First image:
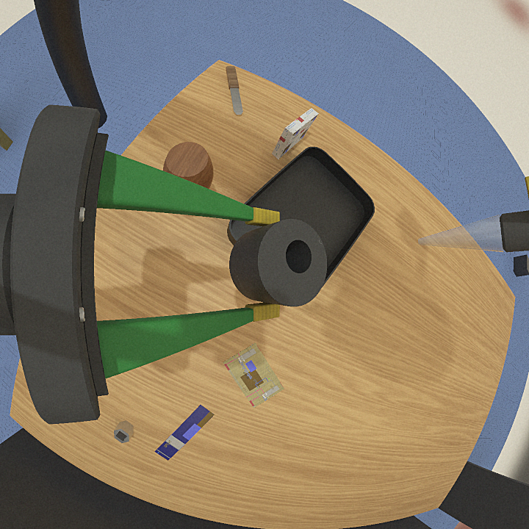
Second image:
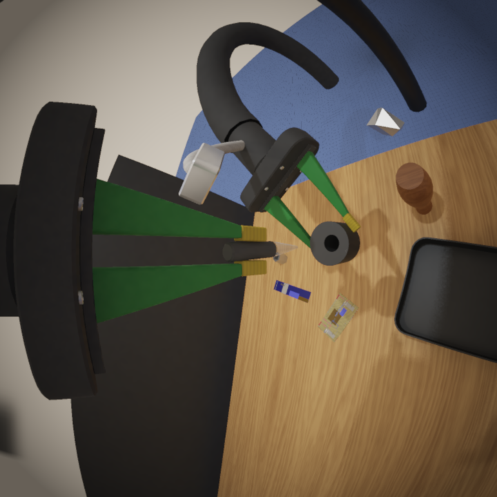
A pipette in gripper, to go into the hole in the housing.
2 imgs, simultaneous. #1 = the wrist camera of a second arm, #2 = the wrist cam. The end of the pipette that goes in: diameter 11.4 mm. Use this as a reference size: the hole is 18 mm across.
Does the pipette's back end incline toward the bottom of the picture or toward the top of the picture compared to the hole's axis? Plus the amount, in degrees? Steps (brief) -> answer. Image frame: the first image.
Tip at [419, 241]
30 mm back along its center line: [499, 233]
If it were straight, that would be at [499, 233]
The difference has a component of 0.0 px toward the bottom of the picture
At about 3.32 px/mm, that's 0.0 / 3.32 = 0.0 mm
Its back end leans asin(0.0 / 30) = 0° that way
Answer: 0 degrees

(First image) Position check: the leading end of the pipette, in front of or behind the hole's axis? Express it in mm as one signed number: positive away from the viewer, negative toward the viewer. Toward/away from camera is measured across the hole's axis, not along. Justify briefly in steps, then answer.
The first image: tip at [419, 241], hole at [299, 256]
The second image: tip at [296, 247], hole at [331, 243]
Let g be the gap along the axis, d the offset away from the first image's camera, and s the offset downward in the first image
s ≈ -0.7 mm
In the first image it looks 44.2 mm out along the axis: 0.64 g + 0.77 d = 44.2
In the second image it looks 28.1 mm out along the axis: 0.45 g - 0.58 d + 0.68 s = 28.1
Solving: g = 66.4 mm, d = 2.2 mm
Answer: 2.2

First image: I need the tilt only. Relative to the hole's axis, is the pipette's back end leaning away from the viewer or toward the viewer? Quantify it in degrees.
0 degrees
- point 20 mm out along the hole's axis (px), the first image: [325, 253]
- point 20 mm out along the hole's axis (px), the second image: [322, 243]
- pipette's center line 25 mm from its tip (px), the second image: [276, 248]
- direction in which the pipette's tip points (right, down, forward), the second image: [0.74, -0.05, 0.67]
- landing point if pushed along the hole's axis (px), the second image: [333, 244]
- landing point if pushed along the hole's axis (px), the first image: [302, 254]
